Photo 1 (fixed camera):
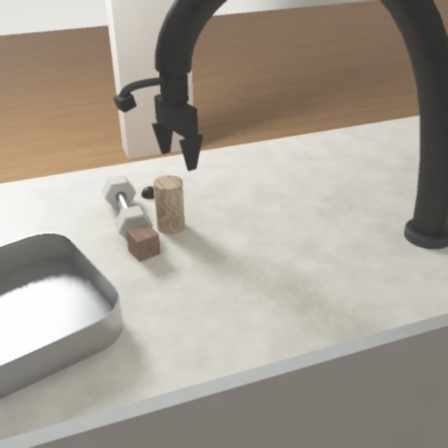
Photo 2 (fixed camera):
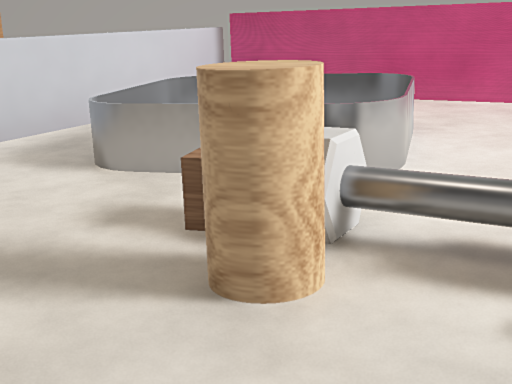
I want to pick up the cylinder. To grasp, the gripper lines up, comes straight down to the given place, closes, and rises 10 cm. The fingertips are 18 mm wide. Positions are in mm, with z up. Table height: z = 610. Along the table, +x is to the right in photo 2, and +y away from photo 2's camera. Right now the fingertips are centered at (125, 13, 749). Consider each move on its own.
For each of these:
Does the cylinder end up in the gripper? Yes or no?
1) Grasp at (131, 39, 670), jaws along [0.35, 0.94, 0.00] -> Yes
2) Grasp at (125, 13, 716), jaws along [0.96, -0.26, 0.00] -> No
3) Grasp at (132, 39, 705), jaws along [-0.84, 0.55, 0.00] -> Yes
